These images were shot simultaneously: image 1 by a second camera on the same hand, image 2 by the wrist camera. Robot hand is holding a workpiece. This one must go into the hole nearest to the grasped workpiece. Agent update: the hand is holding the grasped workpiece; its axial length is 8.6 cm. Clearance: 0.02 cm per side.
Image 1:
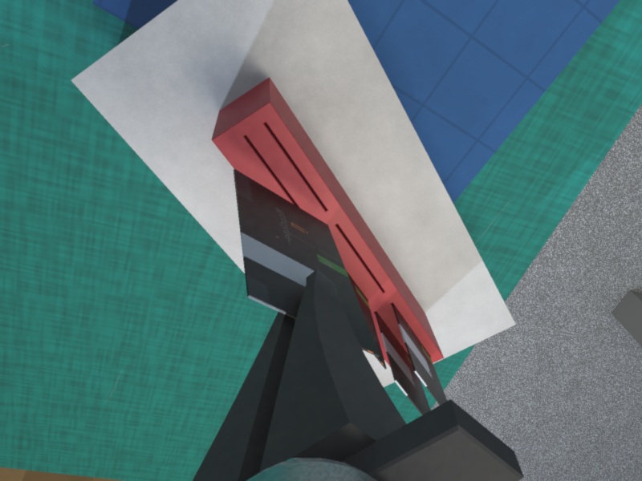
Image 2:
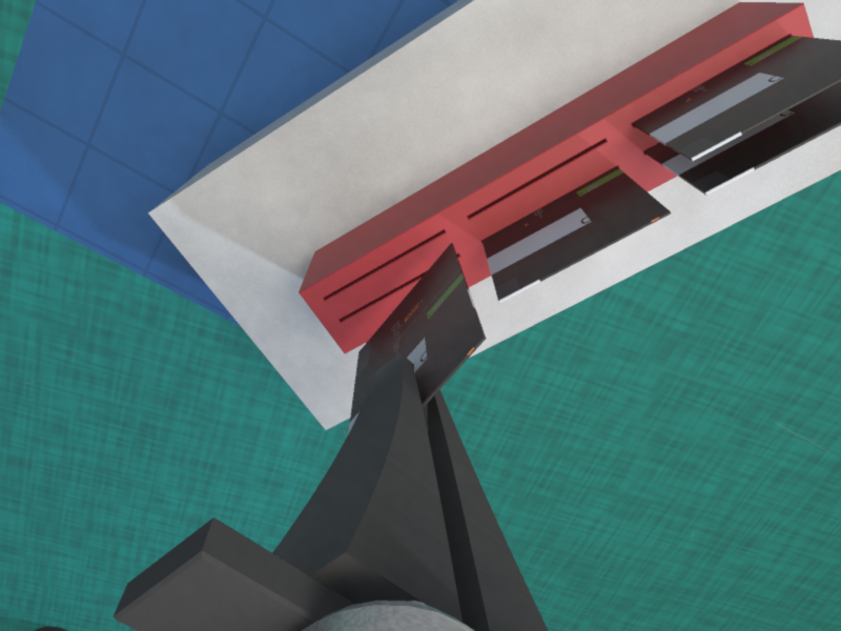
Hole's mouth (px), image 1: [278, 181]
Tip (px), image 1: [283, 198]
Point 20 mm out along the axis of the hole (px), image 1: [279, 200]
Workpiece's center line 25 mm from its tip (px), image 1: [291, 227]
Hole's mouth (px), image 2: [397, 289]
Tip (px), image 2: [404, 299]
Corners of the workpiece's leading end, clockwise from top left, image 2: [448, 245], [450, 246], [362, 350], [360, 348]
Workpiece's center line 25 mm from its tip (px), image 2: [405, 324]
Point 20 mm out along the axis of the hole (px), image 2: [396, 312]
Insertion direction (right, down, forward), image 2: [0.00, -0.45, 0.89]
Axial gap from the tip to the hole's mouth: 13.1 mm
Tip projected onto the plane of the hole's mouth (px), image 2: [405, 284]
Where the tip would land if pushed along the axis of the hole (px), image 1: [282, 186]

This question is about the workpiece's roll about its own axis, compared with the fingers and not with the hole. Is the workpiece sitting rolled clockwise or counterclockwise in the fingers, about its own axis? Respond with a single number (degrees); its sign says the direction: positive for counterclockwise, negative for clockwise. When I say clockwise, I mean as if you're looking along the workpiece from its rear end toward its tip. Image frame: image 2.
7

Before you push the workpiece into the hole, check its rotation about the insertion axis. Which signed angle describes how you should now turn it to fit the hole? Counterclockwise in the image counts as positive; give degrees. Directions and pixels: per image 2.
-20°

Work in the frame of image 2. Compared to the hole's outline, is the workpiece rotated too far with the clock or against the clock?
against

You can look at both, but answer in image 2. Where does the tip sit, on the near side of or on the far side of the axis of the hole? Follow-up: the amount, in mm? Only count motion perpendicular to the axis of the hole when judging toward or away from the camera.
2.0 mm to the near side

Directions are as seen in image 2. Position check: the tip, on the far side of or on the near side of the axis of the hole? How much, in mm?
2.0 mm to the near side

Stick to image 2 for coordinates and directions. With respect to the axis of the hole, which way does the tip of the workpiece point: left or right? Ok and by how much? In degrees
2 degrees left

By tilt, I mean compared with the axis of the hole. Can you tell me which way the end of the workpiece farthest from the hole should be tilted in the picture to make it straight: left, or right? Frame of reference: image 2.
Left

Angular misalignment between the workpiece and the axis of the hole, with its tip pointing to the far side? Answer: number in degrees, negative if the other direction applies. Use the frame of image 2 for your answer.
6

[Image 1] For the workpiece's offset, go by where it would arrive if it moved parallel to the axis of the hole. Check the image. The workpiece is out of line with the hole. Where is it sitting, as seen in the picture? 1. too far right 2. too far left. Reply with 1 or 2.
1

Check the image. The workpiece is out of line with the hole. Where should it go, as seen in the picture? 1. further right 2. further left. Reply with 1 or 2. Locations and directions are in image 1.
2
